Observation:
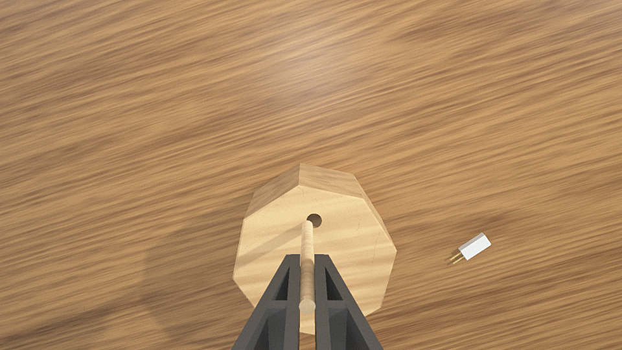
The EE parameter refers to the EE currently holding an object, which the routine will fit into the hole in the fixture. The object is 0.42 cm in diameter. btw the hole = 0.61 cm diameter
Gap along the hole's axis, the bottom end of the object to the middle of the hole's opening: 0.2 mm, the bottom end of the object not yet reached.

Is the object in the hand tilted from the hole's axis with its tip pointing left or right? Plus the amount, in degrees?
0°
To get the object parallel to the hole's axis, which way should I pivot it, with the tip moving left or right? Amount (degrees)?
0°
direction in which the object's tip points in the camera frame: [0.00, -0.24, 0.97]
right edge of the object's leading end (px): (312, 225)
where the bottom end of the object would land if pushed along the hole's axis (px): (307, 225)
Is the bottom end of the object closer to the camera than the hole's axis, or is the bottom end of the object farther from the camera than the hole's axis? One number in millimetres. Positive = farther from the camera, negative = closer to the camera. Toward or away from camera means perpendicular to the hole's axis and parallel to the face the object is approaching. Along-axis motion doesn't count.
2
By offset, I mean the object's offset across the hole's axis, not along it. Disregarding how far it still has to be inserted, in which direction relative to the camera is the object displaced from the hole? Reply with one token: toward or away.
away
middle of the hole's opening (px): (314, 220)
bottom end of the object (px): (307, 225)
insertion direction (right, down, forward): [0.00, -0.24, 0.97]
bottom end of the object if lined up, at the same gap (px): (314, 220)
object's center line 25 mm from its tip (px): (307, 251)
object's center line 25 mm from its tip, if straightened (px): (307, 251)
